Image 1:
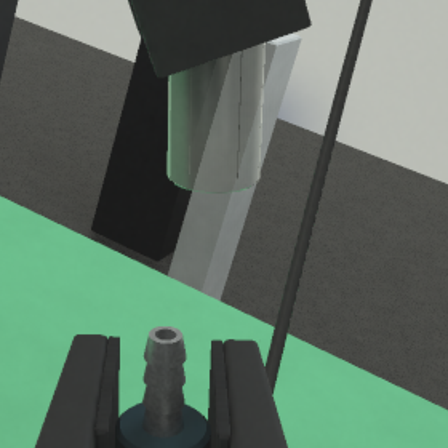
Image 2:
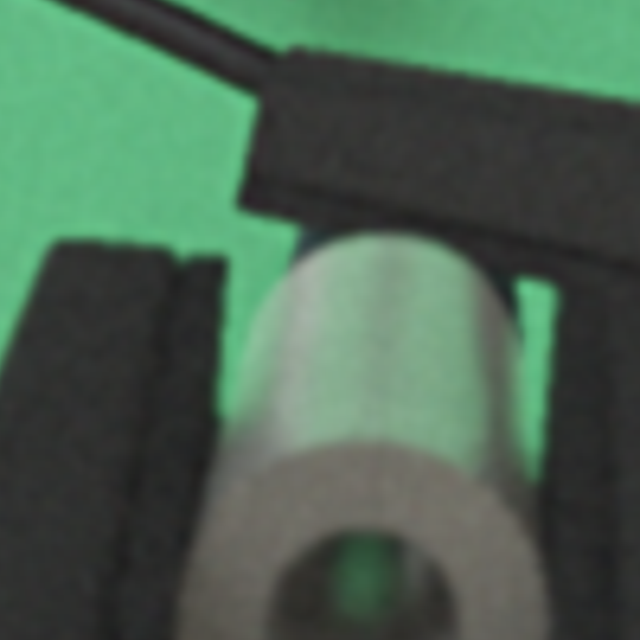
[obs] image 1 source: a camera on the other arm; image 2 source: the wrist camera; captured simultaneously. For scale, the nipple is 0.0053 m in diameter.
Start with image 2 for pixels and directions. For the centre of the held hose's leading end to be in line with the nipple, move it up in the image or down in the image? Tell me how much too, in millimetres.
5.1 mm down
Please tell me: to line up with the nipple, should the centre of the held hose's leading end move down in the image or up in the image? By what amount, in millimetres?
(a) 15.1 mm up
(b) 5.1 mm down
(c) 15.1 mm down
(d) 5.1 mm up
b
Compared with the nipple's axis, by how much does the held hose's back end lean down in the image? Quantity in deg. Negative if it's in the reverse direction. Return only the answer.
1
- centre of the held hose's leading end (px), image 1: (213, 177)
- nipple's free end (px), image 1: (165, 334)
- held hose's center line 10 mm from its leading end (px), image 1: (215, 94)
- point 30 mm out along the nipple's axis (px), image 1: (172, 97)
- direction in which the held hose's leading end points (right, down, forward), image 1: [0.00, 0.96, 0.28]
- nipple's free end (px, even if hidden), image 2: (390, 413)
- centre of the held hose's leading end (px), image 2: (383, 377)
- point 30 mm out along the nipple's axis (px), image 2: (374, 576)
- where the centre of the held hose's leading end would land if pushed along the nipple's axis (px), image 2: (393, 291)
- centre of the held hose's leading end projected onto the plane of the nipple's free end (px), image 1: (206, 331)
